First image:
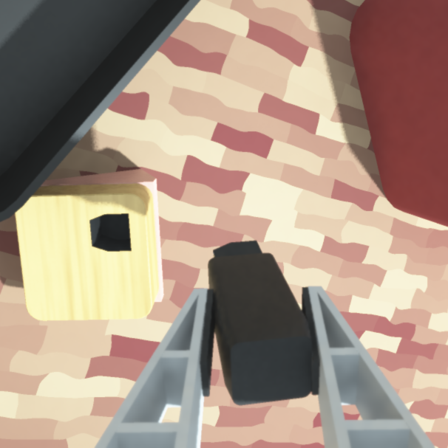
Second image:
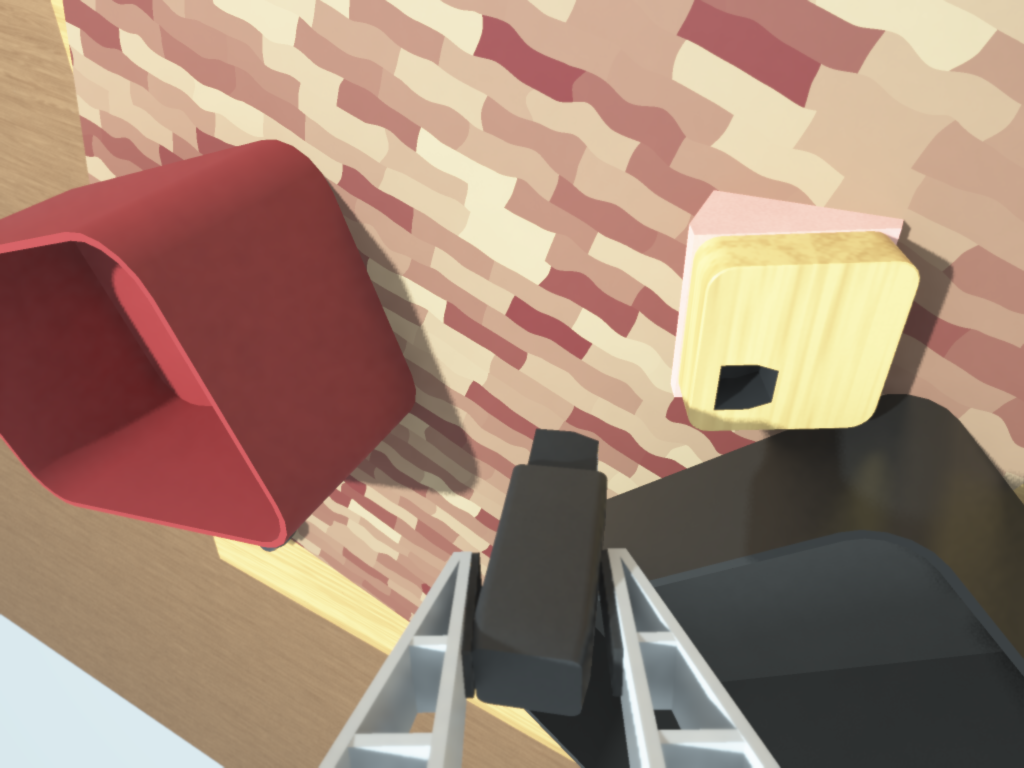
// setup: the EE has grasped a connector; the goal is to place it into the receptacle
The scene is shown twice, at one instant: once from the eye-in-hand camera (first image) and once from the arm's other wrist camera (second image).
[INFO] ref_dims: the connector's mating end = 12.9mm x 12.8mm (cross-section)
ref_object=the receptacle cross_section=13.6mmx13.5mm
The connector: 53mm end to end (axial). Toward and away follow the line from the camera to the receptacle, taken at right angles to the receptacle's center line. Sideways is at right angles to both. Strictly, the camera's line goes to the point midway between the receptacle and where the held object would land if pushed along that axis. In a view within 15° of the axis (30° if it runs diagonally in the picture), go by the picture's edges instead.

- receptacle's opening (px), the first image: x=110, y=232
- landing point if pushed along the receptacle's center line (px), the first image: x=237, y=236
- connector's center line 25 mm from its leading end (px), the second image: x=551, y=543
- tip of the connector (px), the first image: x=235, y=261
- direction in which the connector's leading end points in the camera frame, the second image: [0.18, -0.57, 0.80]
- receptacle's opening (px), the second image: x=746, y=387
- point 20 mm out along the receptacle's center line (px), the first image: x=93, y=254
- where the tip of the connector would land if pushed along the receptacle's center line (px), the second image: x=562, y=385
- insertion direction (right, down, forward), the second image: [0.01, -0.61, 0.79]

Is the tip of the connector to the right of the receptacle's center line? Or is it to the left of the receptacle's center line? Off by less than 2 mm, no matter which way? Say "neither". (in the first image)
right

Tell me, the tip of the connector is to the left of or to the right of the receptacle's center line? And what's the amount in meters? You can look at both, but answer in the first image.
0.040 m right
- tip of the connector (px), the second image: x=567, y=454
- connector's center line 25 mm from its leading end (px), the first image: x=249, y=302

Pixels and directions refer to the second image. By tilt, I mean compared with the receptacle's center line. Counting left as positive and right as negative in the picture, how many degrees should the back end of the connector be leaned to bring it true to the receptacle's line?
-8.5°

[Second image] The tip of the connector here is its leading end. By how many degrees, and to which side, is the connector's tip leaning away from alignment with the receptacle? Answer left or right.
8.5 degrees, right
